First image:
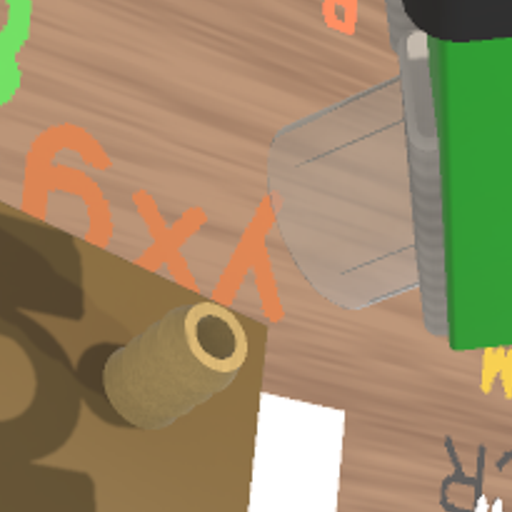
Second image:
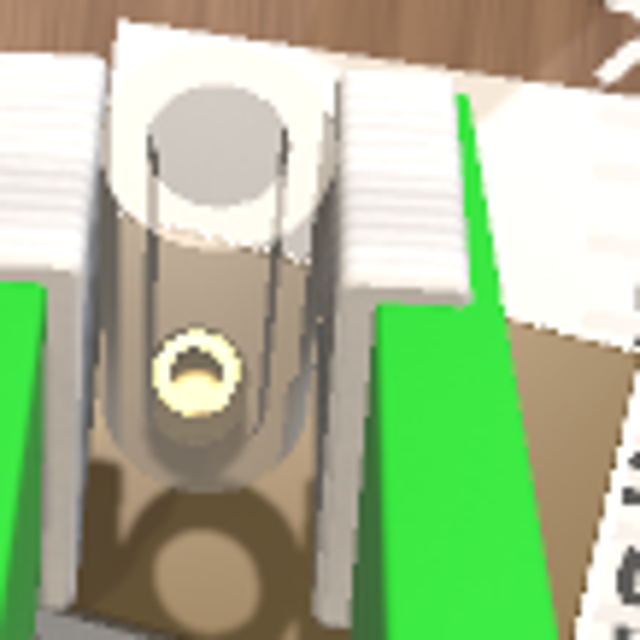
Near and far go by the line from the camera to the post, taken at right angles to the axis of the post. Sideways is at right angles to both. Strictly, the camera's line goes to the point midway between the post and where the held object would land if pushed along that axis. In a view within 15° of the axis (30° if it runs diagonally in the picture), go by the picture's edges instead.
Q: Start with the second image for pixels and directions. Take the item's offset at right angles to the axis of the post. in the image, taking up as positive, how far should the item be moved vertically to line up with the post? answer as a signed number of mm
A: +5 mm
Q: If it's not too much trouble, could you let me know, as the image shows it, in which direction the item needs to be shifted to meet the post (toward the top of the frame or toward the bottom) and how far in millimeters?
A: Toward the top of the frame, 5 mm
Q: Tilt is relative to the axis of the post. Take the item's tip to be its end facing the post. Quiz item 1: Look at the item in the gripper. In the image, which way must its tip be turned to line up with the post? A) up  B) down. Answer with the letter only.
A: A
